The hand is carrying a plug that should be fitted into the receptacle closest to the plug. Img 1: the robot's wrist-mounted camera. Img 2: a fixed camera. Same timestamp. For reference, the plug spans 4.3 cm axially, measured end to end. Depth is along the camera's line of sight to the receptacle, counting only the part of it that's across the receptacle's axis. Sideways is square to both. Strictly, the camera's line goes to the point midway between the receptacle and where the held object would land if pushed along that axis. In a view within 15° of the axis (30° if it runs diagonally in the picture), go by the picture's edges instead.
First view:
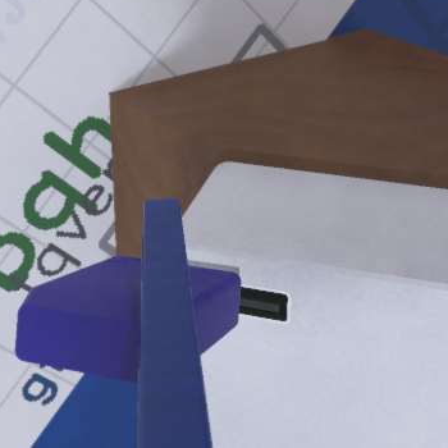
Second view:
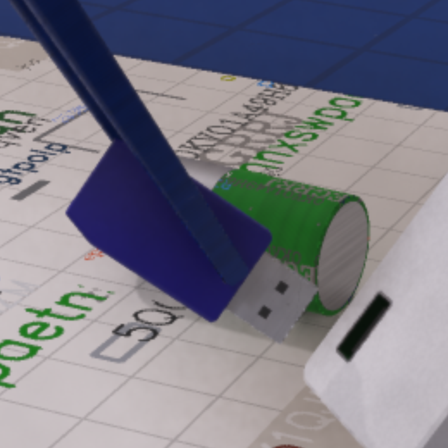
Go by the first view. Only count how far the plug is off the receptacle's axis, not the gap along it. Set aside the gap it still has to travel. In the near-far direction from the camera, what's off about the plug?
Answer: It's too near the camera.

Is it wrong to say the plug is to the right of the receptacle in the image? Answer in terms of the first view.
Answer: Yes

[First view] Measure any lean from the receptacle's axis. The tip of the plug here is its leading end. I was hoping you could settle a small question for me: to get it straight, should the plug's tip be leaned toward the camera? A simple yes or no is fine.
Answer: Yes

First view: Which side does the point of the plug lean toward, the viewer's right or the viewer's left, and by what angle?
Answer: The viewer's right, 9.1°
